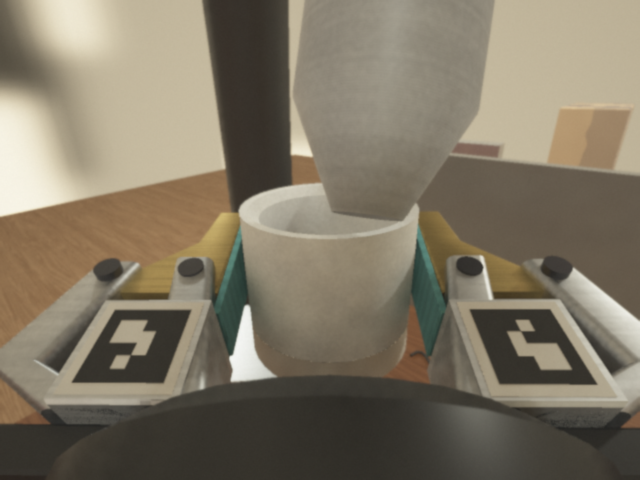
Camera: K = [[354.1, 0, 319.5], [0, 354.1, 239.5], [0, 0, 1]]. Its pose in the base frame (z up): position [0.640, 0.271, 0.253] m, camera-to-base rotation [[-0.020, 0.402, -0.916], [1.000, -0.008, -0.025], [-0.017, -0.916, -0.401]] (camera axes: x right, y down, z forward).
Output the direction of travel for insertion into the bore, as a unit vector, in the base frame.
[0.01, 0.00, -1.00]
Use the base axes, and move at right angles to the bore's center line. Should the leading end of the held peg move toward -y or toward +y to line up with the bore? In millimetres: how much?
-y, 6 mm
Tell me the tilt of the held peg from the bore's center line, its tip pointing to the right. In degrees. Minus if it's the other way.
-7
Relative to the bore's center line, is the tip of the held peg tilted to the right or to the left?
left
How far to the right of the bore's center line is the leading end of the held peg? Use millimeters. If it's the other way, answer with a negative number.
7
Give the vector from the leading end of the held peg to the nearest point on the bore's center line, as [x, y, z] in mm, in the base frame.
[-19.8, -5.8, -0.2]
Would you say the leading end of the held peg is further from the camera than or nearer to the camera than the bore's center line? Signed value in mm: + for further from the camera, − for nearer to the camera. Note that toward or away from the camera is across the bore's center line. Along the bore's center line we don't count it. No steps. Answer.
-19
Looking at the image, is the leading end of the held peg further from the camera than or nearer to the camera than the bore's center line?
nearer
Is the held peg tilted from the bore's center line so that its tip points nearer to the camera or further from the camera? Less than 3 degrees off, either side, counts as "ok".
nearer
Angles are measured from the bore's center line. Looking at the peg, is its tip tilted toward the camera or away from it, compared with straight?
toward
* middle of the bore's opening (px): [328, 204]
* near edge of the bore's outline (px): [324, 230]
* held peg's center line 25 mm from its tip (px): [389, 50]
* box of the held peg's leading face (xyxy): [331, 211, 403, 221]
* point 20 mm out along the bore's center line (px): [327, 101]
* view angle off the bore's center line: 73 degrees
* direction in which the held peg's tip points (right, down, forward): [-0.13, 0.99, 0.02]
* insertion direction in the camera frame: [0.02, 0.92, 0.39]
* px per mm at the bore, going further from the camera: 1.5
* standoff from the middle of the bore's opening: 4 mm
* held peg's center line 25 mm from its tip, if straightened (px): [374, 25]
